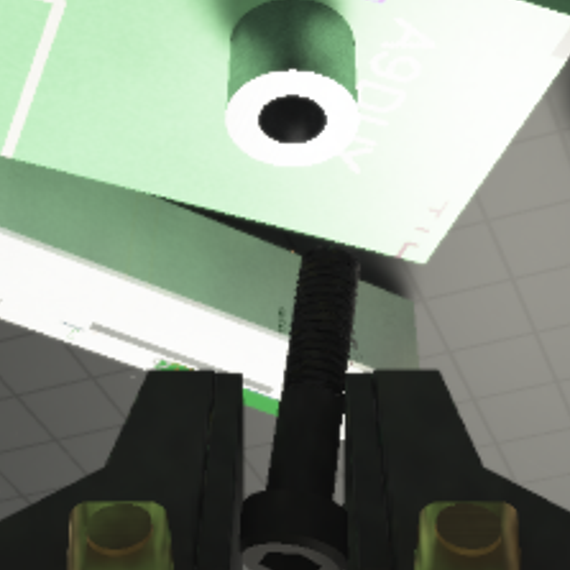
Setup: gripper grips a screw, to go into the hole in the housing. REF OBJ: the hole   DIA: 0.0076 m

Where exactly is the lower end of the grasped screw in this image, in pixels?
(330, 262)
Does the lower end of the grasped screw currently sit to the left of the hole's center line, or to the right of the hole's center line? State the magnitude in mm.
right, 3.7 mm
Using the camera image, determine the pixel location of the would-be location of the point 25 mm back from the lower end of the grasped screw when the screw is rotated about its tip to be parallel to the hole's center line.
(337, 506)
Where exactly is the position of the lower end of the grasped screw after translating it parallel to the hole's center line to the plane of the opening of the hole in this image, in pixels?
(326, 134)
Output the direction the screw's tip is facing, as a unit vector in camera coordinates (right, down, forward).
[0.14, -0.68, 0.72]
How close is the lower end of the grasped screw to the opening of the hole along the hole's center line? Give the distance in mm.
17.6 mm
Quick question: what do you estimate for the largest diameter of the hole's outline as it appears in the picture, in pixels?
70 px
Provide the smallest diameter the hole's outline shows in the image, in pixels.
50 px
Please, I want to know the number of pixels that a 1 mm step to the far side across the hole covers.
6.6
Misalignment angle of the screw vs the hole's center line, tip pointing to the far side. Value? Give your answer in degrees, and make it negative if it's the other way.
-6
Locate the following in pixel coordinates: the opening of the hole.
(292, 120)
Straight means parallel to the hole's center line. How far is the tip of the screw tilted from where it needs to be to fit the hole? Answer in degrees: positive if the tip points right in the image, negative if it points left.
+8°
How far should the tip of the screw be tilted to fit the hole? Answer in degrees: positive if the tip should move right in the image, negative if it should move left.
-8°
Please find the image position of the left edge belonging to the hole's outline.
(257, 120)
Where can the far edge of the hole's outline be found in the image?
(293, 144)
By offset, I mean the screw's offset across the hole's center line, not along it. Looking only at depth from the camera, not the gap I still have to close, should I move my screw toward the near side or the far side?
Toward the near side.
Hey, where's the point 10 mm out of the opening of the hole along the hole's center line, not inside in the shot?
(292, 189)
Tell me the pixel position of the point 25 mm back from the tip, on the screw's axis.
(296, 517)
